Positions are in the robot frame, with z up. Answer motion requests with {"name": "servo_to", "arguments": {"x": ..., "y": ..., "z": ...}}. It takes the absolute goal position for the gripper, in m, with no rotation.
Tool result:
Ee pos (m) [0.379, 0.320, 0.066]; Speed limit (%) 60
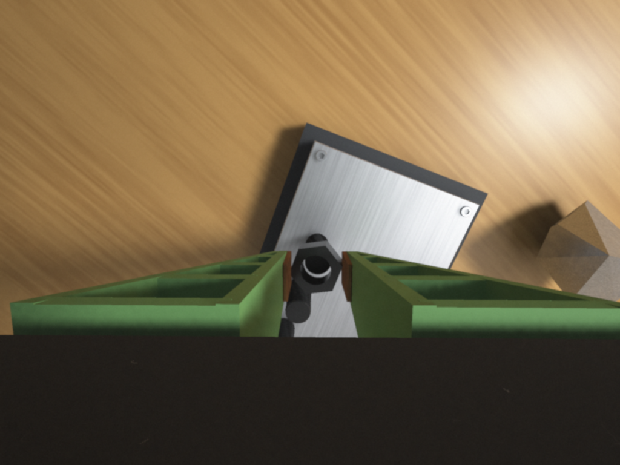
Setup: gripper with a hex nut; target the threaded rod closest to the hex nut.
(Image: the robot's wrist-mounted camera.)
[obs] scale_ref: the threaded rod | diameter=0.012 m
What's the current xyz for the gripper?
[0.379, 0.320, 0.066]
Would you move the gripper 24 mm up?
{"name": "servo_to", "arguments": {"x": 0.379, "y": 0.320, "z": 0.090}}
